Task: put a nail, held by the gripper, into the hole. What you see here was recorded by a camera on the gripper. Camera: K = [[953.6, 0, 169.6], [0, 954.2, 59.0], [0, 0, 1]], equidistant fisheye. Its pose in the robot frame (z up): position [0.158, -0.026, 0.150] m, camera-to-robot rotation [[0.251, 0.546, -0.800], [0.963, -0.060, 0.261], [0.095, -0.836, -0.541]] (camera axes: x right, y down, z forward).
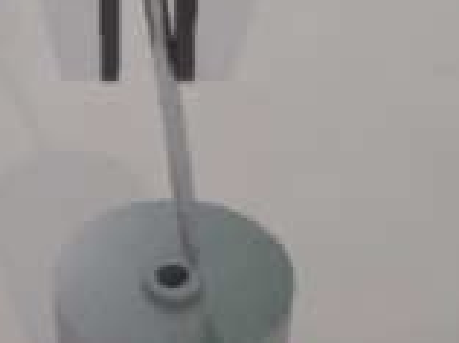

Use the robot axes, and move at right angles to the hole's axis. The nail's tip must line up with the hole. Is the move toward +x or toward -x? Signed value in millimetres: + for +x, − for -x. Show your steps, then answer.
Move to the right ≈ -3.5 mm, along [0.28, 0.96, 0.08]
Move away from the viewer ≈ 0.8 mm, along [-0.96, 0.29, -0.03]
x: -3.5 × 0.28 + 0.8 × -0.96 = -1.7 mm
=> -1.7

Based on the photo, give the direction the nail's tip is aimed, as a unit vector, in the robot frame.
[0.12, 0.19, -0.97]

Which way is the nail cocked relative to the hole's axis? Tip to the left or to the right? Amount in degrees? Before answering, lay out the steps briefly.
Tip at (195, 272)
30 mm back along its center line: (171, 108)
If it were straight, that would be at (201, 110)
The difference has a component of 30.4 px to the left
At about 7.34 px/mm, that's 30.4 / 7.34 = 4.1 mm
Its tail end leans asin(4.1 / 30) = 8° that way, so its tip points to the right
=> 8° right

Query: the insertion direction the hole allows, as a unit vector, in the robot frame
[0.06, 0.07, -1.00]

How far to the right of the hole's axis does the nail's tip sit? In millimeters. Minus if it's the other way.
3.5

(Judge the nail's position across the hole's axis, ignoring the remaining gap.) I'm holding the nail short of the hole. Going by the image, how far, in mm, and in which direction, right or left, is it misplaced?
3.5 mm, right

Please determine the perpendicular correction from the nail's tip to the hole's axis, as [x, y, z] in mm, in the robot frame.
[-1.8, -3.1, -0.3]

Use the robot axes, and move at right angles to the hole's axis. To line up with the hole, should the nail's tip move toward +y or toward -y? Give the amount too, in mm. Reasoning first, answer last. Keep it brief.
Move to the right ≈ -3.5 mm, along [0.28, 0.96, 0.08]
Move away from the viewer ≈ 0.8 mm, along [-0.96, 0.29, -0.03]
y: -3.5 × 0.96 + 0.8 × 0.29 = -3.1 mm
=> 3.1 mm -y

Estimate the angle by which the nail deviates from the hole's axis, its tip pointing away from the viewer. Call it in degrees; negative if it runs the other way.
-2
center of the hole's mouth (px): (172, 275)
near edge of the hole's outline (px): (172, 287)
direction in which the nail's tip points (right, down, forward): [0.12, 0.87, 0.48]
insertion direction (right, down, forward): [-0.01, 0.86, 0.51]
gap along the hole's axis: 1.7 mm
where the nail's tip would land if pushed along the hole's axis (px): (195, 279)
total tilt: 8°
